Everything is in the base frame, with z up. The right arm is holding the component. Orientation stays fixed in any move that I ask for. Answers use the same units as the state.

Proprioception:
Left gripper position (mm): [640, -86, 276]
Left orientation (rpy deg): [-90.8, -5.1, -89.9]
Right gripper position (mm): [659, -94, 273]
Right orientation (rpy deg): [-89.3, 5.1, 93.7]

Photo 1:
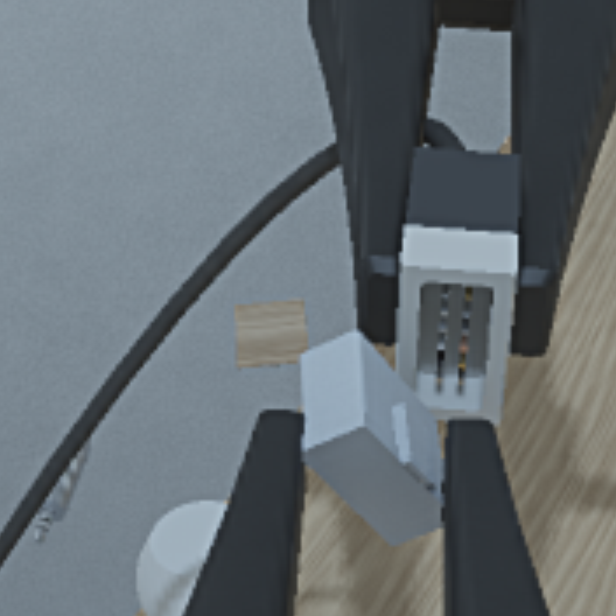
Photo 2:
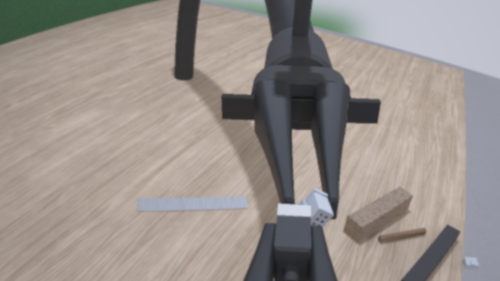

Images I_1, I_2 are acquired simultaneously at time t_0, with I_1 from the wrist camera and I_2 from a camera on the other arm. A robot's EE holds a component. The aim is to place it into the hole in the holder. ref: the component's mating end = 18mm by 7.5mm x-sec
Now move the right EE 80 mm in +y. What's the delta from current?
[0, 80, 0]
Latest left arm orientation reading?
[-90.8, -5.1, -89.9]
